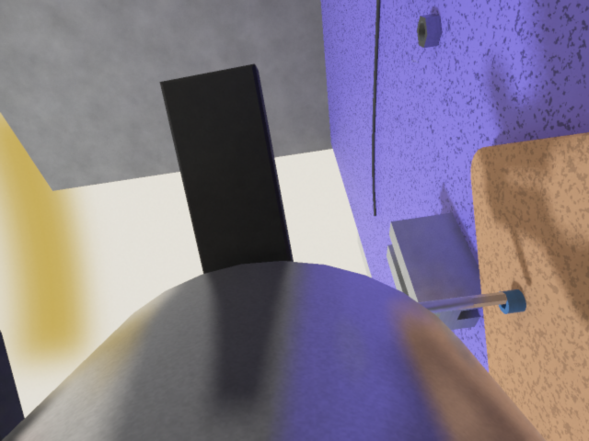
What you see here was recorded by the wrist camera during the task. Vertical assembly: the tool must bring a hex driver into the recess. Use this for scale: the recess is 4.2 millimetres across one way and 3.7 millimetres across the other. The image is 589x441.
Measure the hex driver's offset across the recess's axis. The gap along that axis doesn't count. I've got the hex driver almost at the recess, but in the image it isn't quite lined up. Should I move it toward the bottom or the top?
bottom
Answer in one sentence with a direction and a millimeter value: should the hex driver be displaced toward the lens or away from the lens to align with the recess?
It should be displaced 8 mm away from the lens.
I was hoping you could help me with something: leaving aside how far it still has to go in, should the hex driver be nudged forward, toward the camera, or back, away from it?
back
